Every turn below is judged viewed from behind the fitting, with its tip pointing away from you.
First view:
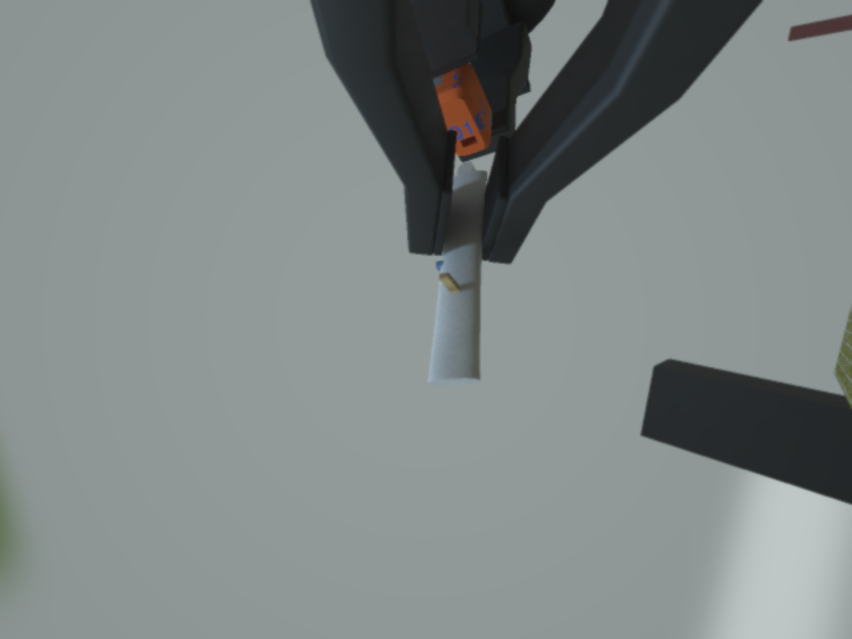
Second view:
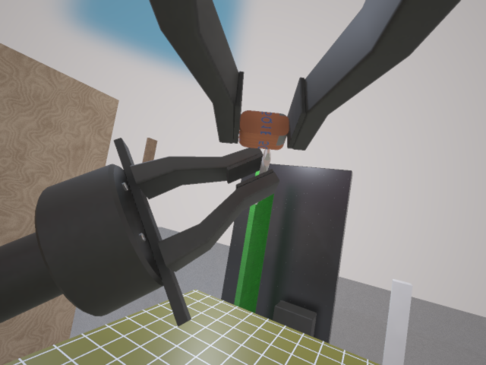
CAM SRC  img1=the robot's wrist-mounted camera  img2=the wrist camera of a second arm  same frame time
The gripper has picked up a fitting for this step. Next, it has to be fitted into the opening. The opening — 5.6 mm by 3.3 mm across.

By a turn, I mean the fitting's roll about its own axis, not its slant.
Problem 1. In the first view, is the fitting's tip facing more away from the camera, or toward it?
Away
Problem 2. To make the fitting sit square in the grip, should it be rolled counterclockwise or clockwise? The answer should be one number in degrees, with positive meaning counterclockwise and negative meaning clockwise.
-31
